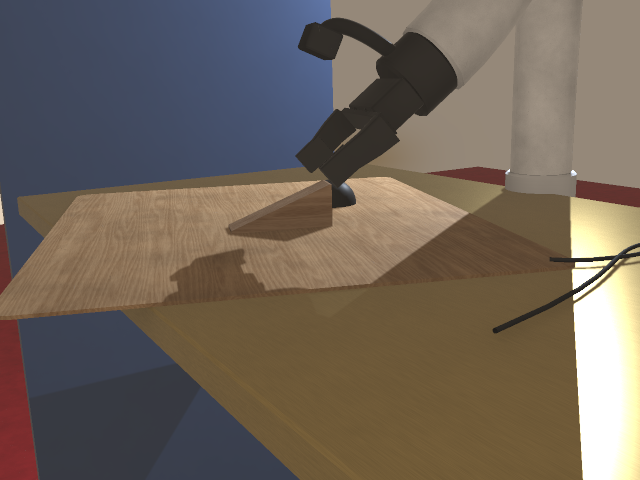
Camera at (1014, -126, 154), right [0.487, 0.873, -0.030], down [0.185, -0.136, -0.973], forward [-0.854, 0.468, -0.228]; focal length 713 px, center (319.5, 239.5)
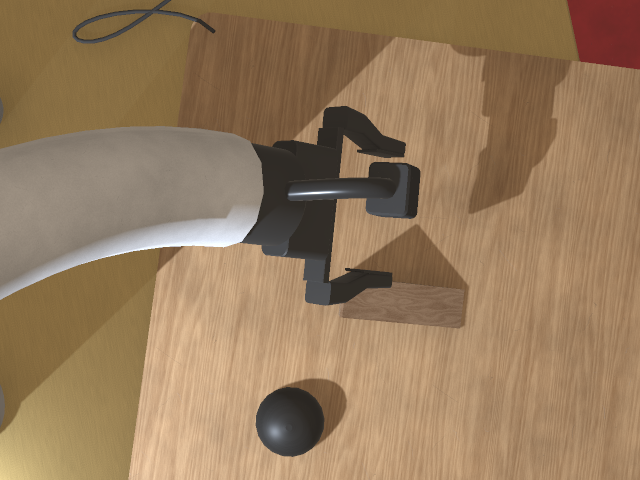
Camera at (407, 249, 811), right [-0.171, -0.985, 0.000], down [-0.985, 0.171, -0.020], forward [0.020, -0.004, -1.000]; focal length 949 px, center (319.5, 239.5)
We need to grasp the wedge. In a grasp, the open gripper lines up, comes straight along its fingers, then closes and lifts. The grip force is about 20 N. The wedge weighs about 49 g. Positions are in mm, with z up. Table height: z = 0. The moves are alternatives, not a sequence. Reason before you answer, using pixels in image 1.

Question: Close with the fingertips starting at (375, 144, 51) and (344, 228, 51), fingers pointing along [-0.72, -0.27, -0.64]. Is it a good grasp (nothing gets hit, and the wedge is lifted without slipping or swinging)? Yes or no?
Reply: Open fingertips: (245, 184) and (306, 172)
Their height above the table: 51 mm
Way in: clear.
Between the pads: nothing. They close 4 mm to the side of it.
Answer: No

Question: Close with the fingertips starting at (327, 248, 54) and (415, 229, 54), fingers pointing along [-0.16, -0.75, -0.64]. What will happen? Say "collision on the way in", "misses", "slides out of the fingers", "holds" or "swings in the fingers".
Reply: Open fingertips: (315, 167) and (341, 177)
Their height above the table: 54 mm
Way in: clear.
Between the pads: nothing. They close 7 mm short of it.
Answer: misses

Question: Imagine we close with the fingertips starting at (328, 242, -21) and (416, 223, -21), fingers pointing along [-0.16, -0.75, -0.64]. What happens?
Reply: Open fingertips: (313, 234) and (338, 252)
Their height above the table: -21 mm
Way in: a finger hits the table at (379, 229).
Answer: A finger hits the table on the way in.

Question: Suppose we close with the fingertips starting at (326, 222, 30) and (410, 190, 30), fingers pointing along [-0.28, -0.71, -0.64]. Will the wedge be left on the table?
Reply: Open fingertips: (295, 190) and (305, 204)
Their height above the table: 30 mm
Way in: clear.
The fingers overlap it by 32 mm from their tips.
Width at the pads: 34 mm
Once gripped, the pads press on it head-on.
Weight: about 49 g
Center of mass: (294, 211)
The pads can hold that.
Answer: No.
